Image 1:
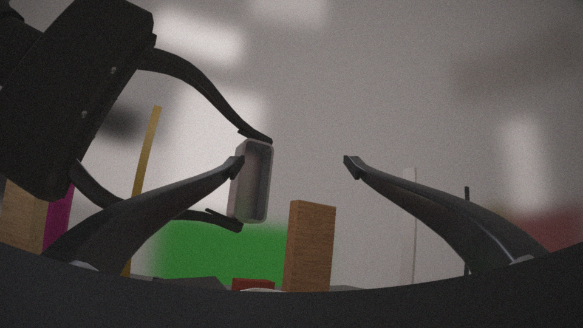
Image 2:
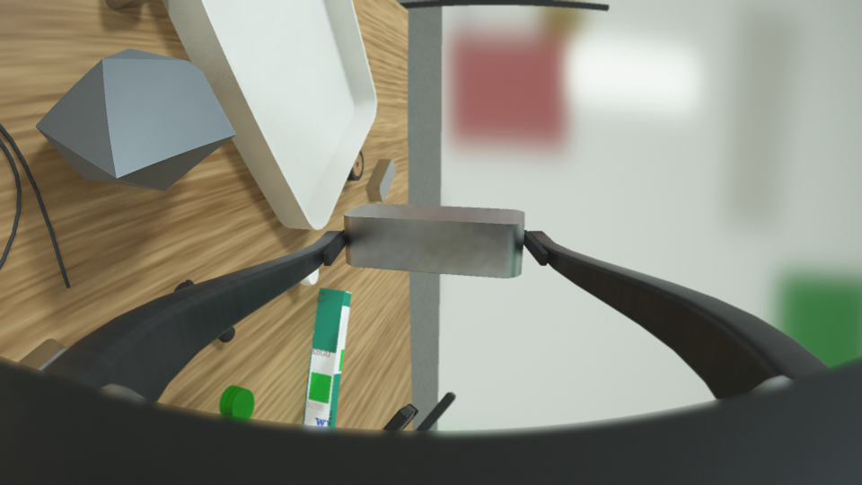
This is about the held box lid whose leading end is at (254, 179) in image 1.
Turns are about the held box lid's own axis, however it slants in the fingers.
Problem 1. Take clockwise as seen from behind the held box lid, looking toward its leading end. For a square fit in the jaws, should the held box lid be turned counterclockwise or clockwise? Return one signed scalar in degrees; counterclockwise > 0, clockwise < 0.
13

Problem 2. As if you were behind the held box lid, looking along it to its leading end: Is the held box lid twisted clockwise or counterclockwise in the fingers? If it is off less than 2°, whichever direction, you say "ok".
clockwise

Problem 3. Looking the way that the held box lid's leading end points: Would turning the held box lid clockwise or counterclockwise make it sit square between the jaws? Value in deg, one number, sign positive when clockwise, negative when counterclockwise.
-13

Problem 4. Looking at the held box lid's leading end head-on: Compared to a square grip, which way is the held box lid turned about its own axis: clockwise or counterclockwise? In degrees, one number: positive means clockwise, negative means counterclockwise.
-13

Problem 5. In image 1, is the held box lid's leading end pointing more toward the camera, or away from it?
toward
